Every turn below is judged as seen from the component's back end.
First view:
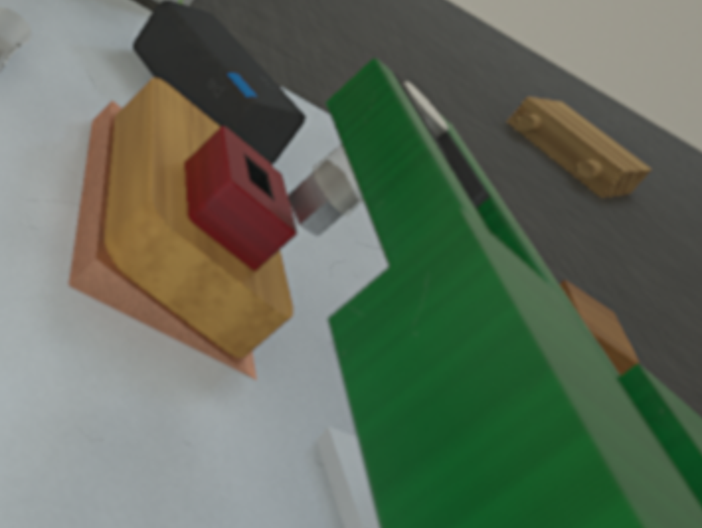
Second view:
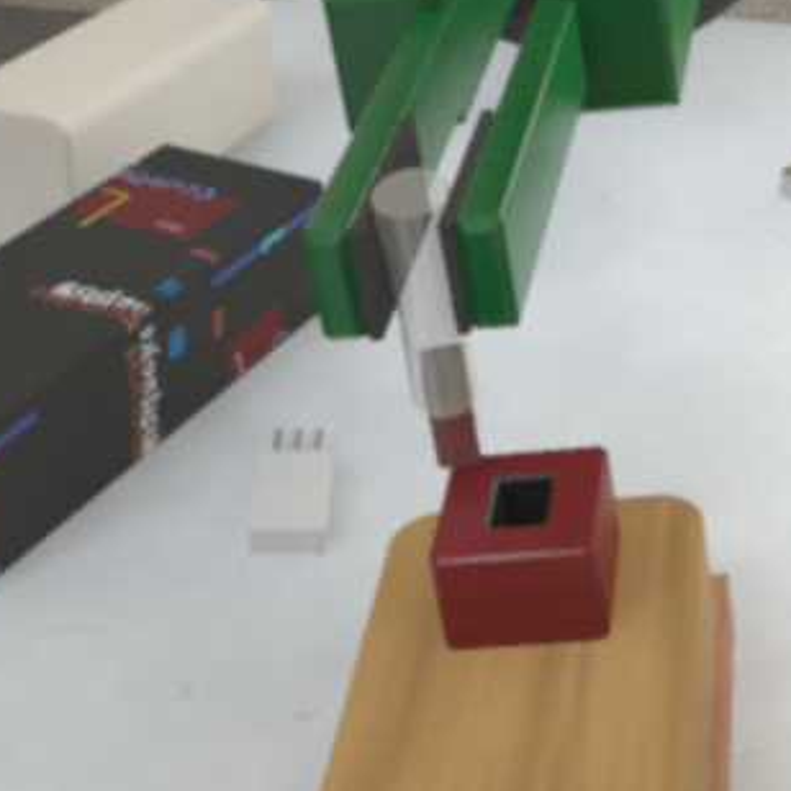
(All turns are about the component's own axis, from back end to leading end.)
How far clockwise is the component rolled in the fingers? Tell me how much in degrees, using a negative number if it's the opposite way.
-12
